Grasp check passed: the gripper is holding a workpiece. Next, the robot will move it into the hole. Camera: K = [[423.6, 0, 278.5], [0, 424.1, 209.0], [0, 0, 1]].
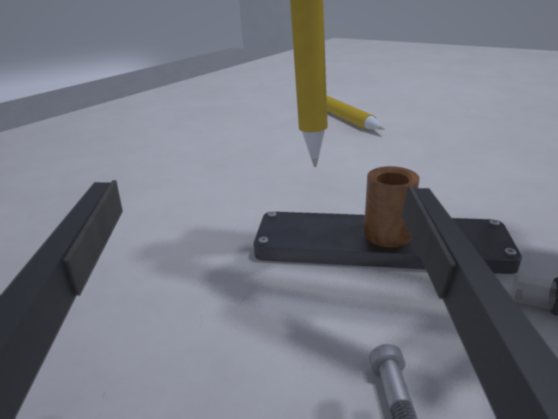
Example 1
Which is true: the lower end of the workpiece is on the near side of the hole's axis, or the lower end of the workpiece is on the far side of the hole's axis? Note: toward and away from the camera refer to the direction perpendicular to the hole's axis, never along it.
Far side

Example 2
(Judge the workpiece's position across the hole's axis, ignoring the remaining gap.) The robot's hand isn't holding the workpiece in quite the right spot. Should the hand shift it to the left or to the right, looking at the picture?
It should shift it to the right.

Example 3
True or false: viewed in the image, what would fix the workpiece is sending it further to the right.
True

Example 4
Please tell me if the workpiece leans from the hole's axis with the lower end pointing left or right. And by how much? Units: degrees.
3° right

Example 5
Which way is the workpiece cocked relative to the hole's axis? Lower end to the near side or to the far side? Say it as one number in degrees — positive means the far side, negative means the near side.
-1
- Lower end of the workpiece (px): (315, 166)
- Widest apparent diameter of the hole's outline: 33 px
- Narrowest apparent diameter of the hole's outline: 14 px
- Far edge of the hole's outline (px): (392, 169)
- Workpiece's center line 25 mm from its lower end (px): (312, 119)
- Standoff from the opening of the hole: 2 mm
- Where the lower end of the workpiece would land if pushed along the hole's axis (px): (315, 169)
